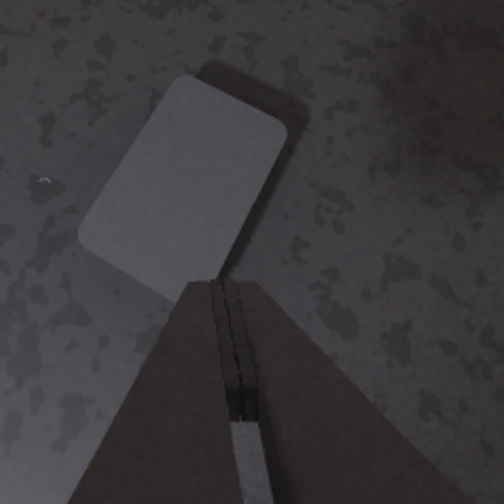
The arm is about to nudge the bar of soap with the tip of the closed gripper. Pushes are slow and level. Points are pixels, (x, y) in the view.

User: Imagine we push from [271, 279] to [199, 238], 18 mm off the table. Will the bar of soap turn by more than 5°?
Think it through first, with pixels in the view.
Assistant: In the view, it goes mostly left.
The center of mass is at [186, 190]. Projected to the push's height, it's at [187, 184].
The push's line passes below the center of mass.
Pushing left, below the center of mass, turns it clockwise.
Answer: Yes.
